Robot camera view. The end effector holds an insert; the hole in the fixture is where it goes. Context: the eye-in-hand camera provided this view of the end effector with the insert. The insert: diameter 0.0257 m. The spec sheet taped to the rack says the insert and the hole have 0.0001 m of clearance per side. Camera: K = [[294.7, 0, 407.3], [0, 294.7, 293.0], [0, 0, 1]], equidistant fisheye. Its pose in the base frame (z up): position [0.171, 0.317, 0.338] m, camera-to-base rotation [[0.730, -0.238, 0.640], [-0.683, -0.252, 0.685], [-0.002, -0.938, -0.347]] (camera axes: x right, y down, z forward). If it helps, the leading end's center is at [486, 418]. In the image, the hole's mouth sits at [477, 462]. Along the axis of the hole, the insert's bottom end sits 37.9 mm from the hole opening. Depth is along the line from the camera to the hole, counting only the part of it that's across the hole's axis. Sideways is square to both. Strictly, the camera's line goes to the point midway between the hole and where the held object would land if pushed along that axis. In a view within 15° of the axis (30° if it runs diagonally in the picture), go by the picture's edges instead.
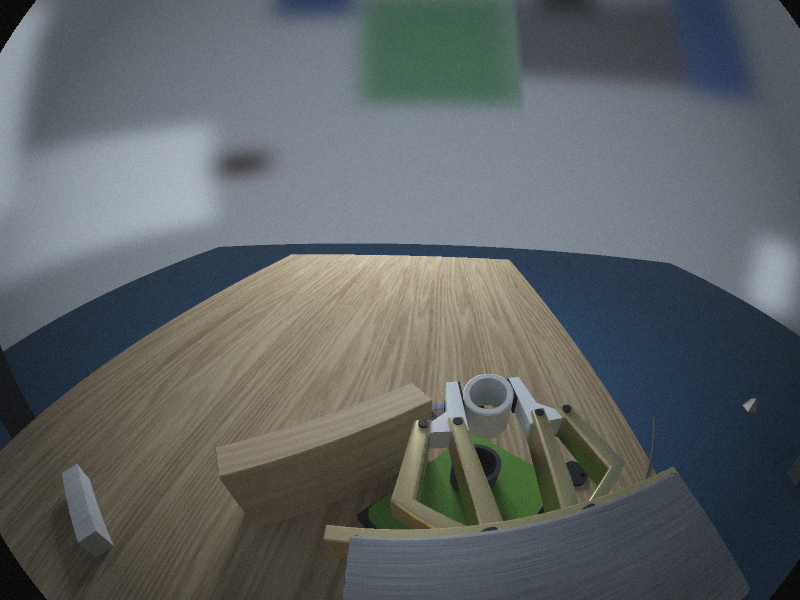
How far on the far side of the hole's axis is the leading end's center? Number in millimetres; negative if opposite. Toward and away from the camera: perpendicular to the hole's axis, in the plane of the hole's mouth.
3
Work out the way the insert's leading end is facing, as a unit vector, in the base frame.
[0.30, 0.09, -0.95]
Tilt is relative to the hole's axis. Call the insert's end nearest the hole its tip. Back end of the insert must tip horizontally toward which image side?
Right
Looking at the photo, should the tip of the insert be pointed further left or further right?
It should be pointed further left.
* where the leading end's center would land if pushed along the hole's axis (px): [476, 459]
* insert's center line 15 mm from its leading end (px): [487, 405]
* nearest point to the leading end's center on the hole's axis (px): [486, 422]
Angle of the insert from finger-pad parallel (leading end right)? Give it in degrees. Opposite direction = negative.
8
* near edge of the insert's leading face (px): [482, 438]
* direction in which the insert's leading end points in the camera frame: [0.16, 0.80, 0.58]
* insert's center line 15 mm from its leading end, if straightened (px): [490, 399]
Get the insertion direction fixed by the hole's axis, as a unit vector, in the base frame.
[0.00, 0.00, -1.00]
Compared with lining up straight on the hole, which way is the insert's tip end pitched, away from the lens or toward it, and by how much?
Away from the lens, 18°
